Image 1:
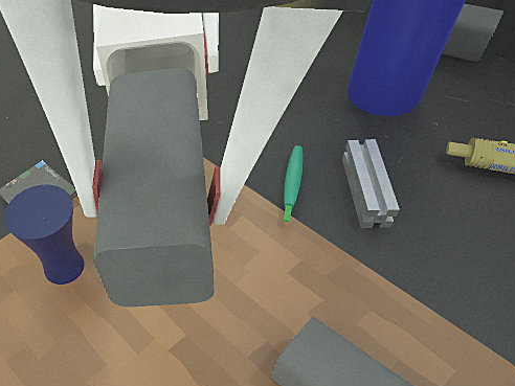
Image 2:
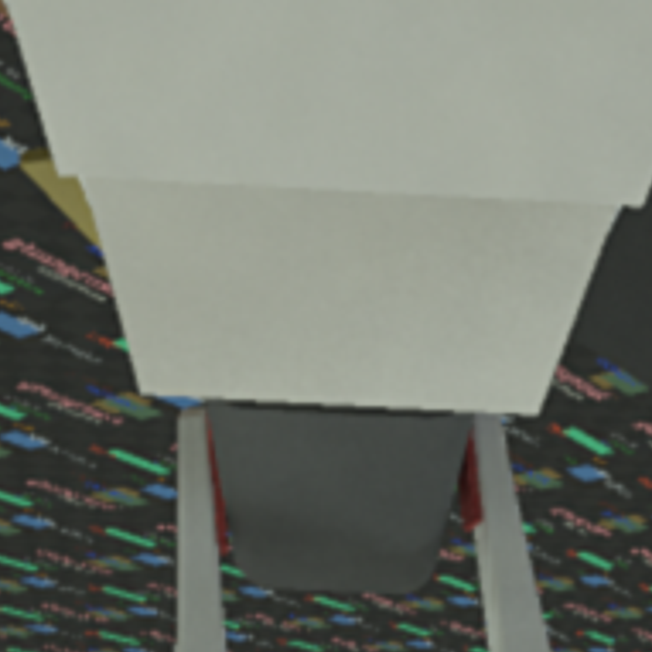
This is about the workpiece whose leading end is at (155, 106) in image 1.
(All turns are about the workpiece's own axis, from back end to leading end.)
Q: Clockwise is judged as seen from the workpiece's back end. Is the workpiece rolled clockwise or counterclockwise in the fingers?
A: counterclockwise
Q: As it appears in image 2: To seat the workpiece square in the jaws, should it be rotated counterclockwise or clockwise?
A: counterclockwise
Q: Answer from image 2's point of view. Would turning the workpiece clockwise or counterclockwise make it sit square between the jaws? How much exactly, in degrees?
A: counterclockwise, 9 degrees
